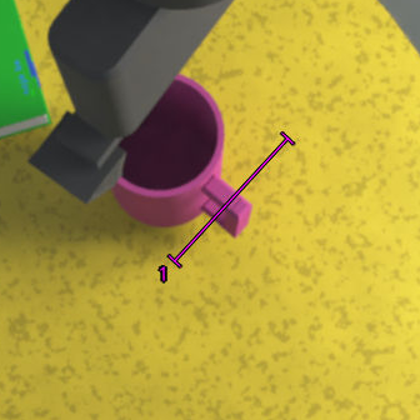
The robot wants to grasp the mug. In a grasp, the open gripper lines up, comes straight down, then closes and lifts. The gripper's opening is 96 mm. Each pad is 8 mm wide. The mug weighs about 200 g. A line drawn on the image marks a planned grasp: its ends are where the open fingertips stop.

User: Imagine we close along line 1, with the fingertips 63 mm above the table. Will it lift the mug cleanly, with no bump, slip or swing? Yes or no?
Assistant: Yes
